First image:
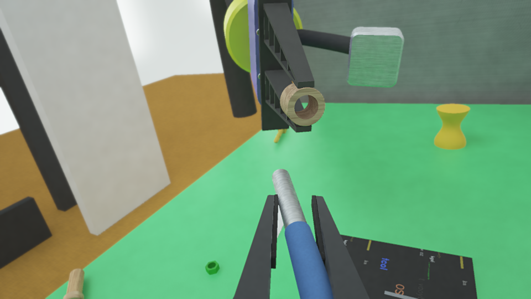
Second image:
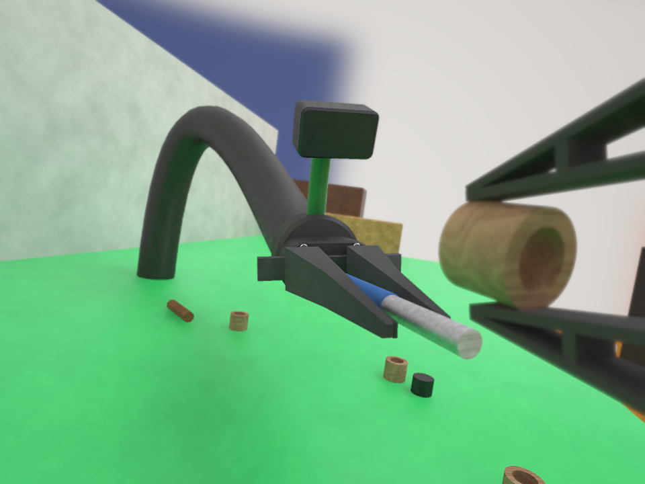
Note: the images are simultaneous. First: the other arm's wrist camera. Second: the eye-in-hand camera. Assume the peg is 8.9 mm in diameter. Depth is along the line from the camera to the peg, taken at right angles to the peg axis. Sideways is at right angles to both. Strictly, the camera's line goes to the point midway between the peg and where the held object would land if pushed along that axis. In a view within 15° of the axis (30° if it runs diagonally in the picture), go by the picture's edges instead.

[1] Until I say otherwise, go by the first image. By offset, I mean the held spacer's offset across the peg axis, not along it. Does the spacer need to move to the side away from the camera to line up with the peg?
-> Yes

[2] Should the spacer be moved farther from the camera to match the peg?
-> Yes

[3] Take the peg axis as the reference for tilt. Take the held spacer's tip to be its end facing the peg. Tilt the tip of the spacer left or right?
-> Left

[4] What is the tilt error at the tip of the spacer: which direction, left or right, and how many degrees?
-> Right, 5°

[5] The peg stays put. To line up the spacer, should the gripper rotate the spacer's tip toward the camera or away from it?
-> Rotate the tip 2° away from the camera.

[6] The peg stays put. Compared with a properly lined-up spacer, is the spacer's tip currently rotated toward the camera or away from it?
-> The tip is rotated 2° toward the camera.

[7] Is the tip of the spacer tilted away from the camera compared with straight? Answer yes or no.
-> no

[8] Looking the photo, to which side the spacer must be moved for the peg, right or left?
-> Left

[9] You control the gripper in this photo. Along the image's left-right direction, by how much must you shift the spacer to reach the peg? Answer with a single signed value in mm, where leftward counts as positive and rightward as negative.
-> +26.6 mm

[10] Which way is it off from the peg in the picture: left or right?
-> Right
